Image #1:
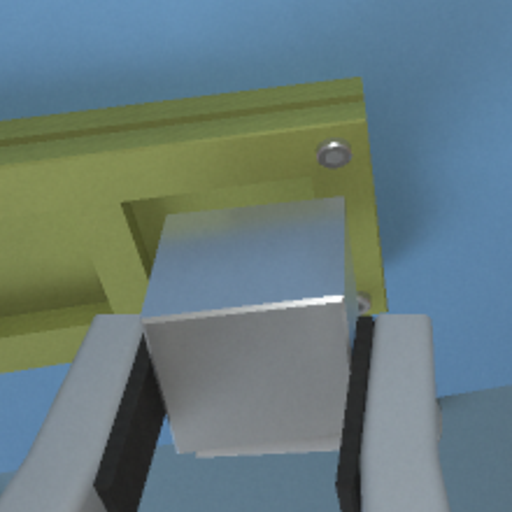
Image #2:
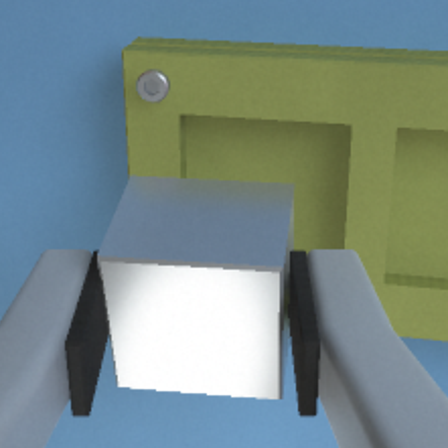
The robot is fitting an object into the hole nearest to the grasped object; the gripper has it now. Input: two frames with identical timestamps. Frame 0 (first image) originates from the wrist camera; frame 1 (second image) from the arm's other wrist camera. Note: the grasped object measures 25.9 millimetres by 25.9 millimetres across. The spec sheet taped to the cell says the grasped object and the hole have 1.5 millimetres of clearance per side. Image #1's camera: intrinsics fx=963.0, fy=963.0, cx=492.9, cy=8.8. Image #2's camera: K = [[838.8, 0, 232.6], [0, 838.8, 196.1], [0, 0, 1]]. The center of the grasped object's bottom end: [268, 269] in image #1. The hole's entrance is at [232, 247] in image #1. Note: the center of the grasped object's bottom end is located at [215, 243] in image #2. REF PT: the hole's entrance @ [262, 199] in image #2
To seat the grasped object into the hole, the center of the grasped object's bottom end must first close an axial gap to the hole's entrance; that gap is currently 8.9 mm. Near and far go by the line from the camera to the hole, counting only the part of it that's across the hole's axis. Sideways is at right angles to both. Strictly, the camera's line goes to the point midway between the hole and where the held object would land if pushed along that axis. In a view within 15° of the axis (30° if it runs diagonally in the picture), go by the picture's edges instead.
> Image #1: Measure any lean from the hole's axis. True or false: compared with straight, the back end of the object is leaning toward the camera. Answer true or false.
true
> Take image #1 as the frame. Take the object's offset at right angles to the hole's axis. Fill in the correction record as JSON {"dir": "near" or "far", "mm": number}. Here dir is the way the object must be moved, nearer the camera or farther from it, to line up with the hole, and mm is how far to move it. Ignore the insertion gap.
{"dir": "far", "mm": 5.6}
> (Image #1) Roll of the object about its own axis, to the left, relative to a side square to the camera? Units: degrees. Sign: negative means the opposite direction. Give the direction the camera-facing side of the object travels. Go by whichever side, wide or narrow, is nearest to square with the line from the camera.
12
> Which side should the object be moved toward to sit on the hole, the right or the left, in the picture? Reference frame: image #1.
left
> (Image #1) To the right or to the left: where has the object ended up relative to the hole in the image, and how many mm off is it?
To the right, 5.6 mm
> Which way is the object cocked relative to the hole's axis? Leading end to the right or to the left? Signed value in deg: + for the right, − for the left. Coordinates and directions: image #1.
5
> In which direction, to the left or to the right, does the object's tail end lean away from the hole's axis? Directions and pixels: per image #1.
Left
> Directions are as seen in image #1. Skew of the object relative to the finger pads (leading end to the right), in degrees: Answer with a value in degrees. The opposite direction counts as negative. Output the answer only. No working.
-7
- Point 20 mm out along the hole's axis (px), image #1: [229, 356]
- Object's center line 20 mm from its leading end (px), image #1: [257, 371]
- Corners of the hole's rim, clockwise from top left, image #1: [119, 202], [311, 176], [330, 287], [160, 313]
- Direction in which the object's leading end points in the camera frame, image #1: [-0.13, -0.46, 0.88]
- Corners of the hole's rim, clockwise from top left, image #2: [178, 114], [352, 124], [342, 280], [182, 265]
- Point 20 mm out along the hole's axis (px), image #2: [242, 252]
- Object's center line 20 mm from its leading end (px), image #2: [195, 326]
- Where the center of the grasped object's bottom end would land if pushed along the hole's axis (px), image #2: [225, 220]
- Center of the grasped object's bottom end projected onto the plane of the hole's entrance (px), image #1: [268, 223]
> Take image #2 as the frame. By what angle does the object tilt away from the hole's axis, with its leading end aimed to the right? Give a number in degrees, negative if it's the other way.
-6
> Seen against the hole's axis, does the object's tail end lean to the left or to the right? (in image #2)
Right
